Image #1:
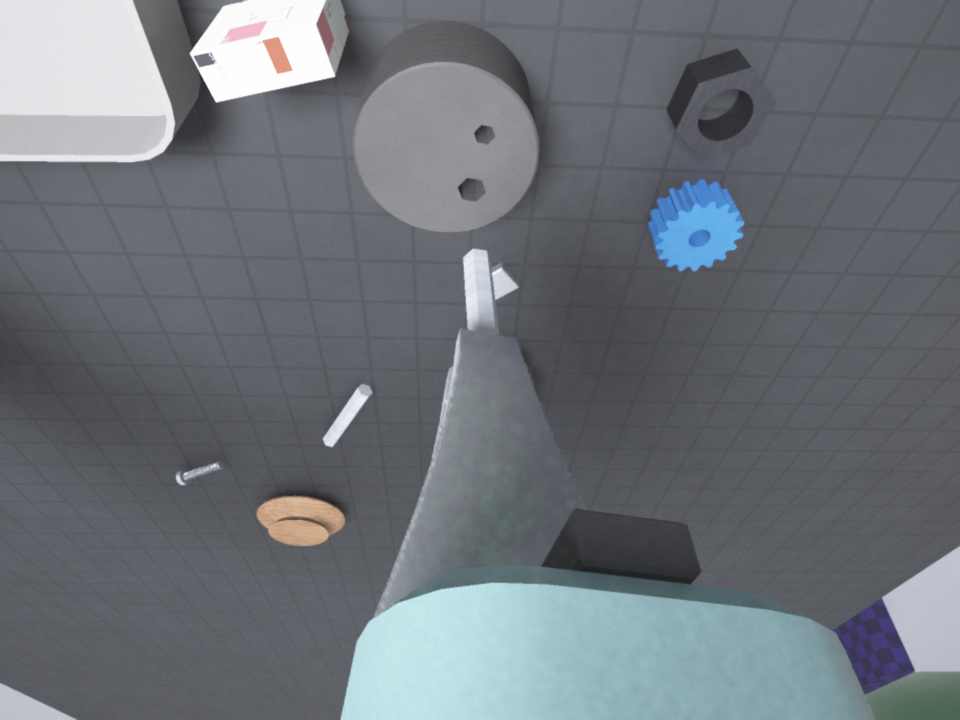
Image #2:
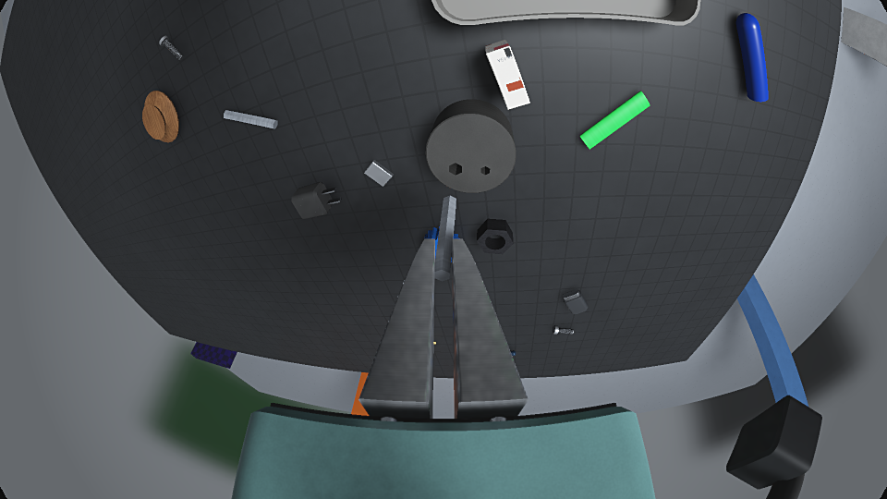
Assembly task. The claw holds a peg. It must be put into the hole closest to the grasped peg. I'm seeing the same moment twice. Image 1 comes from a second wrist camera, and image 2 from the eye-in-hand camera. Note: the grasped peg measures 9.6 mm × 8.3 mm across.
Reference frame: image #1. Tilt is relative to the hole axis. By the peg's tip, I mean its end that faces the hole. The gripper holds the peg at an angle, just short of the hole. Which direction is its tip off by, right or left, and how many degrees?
Left, 2 degrees
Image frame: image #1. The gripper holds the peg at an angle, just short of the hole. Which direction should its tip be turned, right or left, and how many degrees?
Right, 2 degrees
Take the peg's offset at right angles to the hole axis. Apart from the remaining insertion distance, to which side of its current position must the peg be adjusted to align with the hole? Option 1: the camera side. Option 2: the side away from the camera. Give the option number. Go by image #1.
1
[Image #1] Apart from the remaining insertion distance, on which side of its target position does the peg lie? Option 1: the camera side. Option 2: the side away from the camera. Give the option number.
2
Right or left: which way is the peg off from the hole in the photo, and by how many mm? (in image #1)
Right, 1 mm
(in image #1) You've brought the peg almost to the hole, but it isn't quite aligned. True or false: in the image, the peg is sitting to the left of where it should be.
False
